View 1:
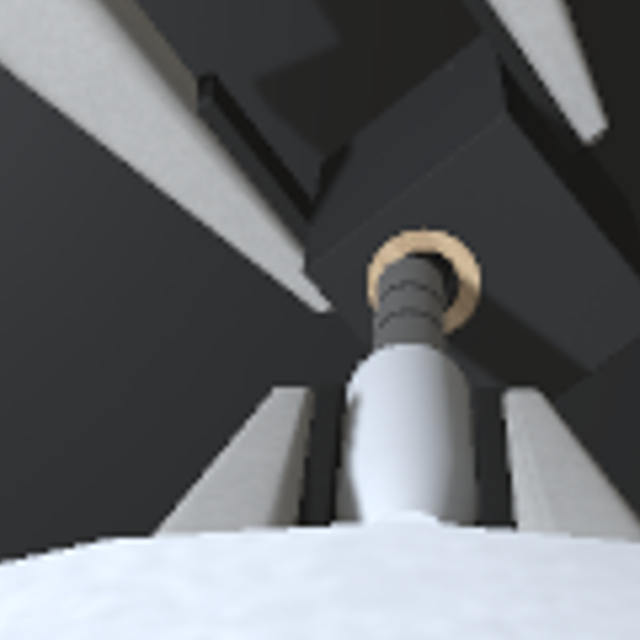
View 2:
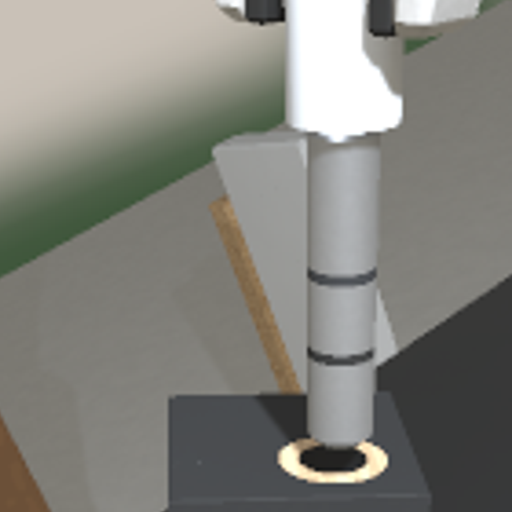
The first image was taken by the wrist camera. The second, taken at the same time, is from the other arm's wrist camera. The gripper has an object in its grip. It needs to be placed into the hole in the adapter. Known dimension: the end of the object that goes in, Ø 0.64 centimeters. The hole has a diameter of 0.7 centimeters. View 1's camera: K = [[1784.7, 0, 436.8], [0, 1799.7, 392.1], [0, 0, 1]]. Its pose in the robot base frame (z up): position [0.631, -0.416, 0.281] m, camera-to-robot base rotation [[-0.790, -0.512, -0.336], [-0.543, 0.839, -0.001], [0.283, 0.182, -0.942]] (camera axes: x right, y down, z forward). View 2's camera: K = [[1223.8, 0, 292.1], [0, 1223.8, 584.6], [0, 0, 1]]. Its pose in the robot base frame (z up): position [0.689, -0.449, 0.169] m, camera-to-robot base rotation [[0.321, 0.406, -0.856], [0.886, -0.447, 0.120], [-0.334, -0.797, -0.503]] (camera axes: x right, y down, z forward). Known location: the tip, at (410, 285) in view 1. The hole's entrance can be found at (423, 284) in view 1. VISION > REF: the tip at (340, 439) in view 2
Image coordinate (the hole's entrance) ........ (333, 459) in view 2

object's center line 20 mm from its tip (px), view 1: (409, 358)
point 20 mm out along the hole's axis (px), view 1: (424, 364)
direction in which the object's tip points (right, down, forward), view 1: [-0.01, -0.36, 0.93]
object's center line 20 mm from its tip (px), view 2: (342, 237)
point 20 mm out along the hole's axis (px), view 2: (339, 261)
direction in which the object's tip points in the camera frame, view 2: [0.01, 0.84, 0.55]
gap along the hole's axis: 2.8 mm
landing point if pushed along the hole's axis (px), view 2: (339, 465)
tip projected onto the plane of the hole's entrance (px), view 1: (410, 275)
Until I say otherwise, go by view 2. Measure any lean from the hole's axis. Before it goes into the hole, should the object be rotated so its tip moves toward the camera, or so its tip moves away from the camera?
It should be rotated so its tip moves toward the camera.
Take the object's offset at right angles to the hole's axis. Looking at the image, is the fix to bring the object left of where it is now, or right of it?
The fix is to bring it left.
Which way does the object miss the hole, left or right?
right
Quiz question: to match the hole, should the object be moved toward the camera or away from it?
Away from it
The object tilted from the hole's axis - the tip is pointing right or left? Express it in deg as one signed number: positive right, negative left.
1
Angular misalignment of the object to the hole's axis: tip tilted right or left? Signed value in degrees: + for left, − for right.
-1
